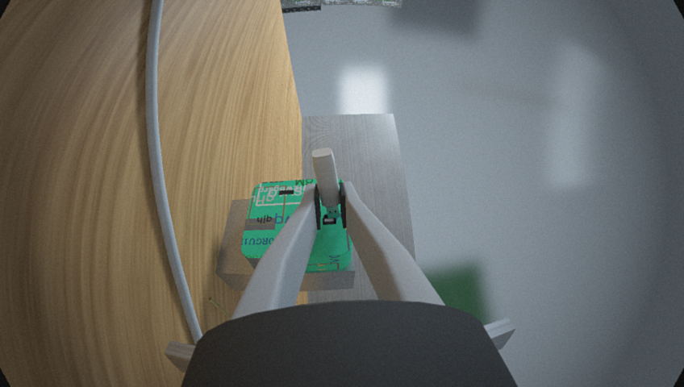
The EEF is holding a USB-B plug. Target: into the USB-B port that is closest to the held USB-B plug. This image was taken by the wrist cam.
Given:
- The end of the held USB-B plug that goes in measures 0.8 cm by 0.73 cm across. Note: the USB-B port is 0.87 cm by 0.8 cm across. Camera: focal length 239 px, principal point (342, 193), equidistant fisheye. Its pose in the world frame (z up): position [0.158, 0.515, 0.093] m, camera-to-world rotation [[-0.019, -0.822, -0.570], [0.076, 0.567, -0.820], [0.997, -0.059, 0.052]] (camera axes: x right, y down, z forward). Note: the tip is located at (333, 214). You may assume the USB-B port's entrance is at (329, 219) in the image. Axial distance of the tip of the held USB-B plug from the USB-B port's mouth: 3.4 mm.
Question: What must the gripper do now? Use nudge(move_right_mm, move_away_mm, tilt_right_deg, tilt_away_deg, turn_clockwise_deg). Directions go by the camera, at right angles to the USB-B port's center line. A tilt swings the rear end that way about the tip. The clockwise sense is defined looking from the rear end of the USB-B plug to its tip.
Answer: nudge(-3.5, -1.4, 6, -12, 0)
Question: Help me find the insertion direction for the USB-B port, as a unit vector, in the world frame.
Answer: [-0.97, -0.23, 0.00]
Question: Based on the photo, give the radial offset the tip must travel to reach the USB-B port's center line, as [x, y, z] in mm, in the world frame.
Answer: [-0.3, 1.3, -3.5]
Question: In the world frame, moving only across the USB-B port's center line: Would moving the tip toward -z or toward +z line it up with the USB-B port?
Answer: -z
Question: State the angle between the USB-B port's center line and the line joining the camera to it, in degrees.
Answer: 36
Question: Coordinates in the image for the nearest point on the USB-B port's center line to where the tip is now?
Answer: (328, 216)
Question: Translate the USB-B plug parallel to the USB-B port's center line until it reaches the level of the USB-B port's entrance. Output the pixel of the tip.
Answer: (333, 217)
